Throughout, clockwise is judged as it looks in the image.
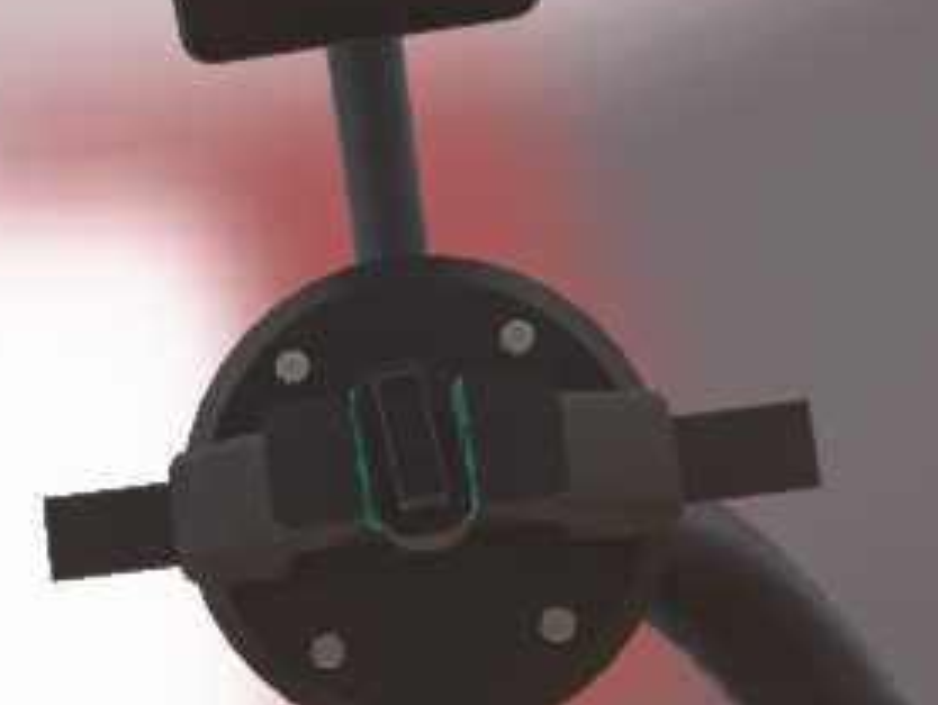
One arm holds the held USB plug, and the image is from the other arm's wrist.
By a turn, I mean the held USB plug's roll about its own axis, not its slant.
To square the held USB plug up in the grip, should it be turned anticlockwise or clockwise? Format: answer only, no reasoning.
clockwise
